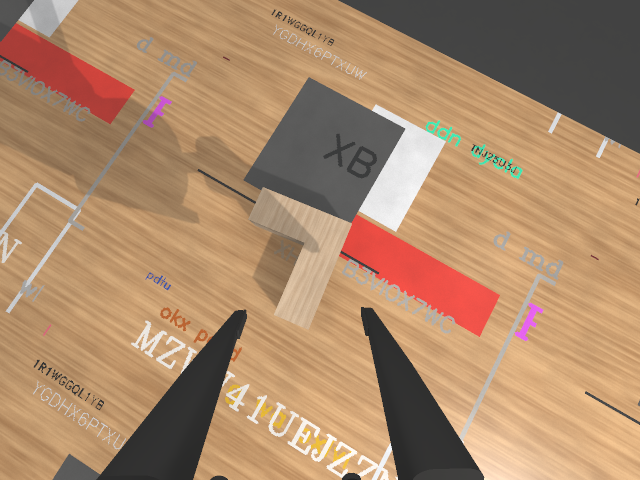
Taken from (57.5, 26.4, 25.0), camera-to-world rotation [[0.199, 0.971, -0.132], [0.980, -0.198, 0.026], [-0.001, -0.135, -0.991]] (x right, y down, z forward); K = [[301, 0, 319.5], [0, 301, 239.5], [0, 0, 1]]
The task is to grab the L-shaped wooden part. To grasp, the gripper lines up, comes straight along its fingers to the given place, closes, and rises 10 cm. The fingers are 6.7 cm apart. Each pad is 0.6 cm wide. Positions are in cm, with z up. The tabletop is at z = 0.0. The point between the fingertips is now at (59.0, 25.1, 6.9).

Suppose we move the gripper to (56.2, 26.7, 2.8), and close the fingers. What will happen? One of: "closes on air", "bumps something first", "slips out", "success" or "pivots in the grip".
slips out

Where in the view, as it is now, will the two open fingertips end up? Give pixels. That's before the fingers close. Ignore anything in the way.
(274, 264) and (366, 262)

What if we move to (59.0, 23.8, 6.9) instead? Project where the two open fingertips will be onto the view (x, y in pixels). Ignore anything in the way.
(225, 316) and (339, 314)

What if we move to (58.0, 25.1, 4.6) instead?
(252, 294) and (352, 292)

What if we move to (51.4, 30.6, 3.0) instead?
(315, 191) and (404, 189)

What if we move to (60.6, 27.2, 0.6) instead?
(295, 319) and (380, 317)

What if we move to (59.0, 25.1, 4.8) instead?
(254, 309) and (356, 307)

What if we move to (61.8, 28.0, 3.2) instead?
(307, 338) and (403, 337)

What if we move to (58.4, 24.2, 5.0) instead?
(238, 302) and (341, 300)
